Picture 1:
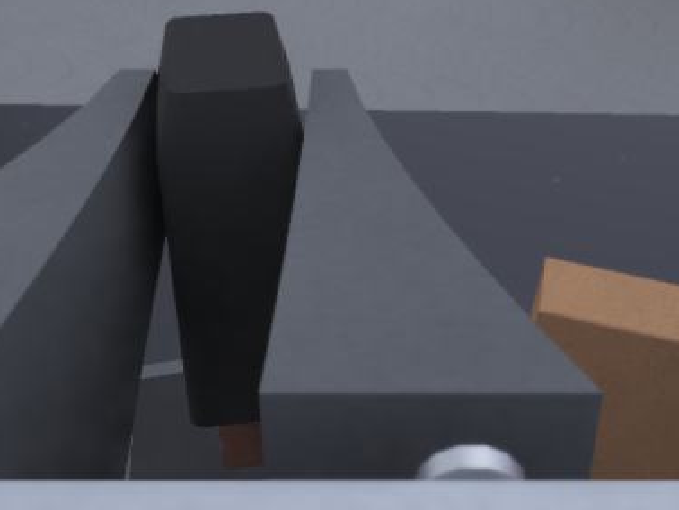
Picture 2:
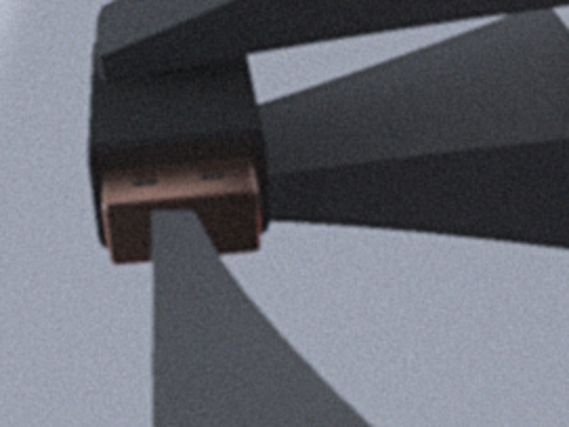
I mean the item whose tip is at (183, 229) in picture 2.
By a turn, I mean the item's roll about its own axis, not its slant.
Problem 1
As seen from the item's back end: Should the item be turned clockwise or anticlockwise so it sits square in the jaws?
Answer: clockwise
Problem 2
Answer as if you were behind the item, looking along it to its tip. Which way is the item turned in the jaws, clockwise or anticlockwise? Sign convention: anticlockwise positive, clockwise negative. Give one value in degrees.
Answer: +9
